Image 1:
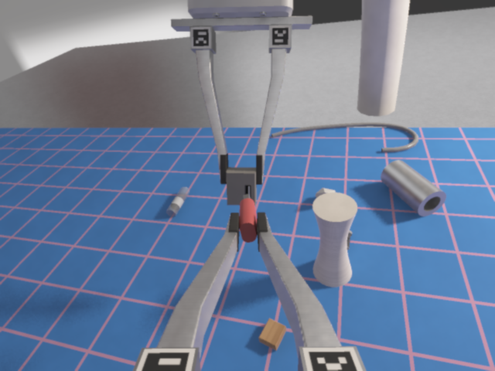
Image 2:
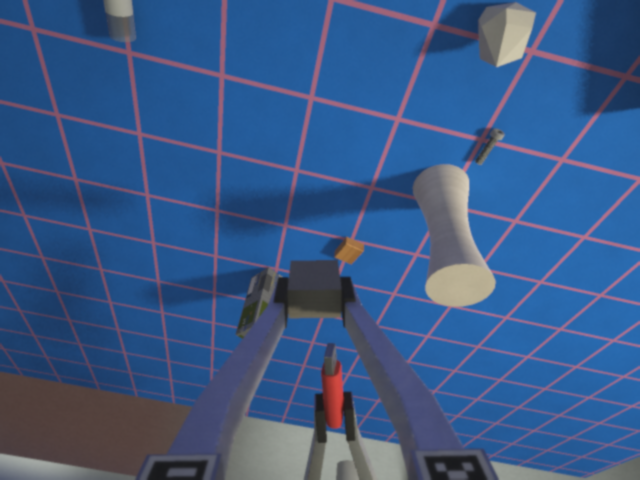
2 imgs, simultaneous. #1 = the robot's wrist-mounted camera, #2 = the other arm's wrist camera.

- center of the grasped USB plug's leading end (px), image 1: (247, 201)
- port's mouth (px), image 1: (247, 192)
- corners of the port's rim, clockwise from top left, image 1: (244, 184), (250, 185), (250, 199), (244, 198)
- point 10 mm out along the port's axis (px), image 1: (247, 196)
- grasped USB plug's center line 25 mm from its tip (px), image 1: (248, 215)
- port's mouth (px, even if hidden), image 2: (325, 299)
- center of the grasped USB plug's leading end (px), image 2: (329, 350)
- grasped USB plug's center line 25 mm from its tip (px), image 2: (332, 385)
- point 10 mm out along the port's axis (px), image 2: (325, 315)
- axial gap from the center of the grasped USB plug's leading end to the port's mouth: 30 mm
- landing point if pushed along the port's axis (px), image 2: (330, 302)
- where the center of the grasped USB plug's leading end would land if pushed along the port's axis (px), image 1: (250, 188)
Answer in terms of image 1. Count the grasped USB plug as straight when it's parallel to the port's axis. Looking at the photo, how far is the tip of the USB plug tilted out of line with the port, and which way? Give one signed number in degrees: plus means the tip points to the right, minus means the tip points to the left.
-4°
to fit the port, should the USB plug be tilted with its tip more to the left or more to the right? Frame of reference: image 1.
right
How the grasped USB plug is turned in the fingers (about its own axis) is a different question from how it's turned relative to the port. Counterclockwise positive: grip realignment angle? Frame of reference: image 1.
-12°
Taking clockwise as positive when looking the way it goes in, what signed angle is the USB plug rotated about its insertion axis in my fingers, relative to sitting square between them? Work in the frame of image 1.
-12°
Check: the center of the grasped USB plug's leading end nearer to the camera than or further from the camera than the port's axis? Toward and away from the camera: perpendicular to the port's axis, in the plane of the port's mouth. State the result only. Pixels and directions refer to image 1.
nearer
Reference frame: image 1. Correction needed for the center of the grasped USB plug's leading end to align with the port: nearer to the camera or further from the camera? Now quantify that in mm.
3 mm further
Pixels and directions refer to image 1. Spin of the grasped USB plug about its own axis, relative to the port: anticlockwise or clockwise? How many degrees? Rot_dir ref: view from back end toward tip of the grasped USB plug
12° anticlockwise
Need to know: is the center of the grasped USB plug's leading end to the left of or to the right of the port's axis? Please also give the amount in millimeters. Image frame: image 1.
2 mm right
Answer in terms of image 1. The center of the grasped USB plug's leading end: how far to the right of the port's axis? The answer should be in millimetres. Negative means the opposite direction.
2
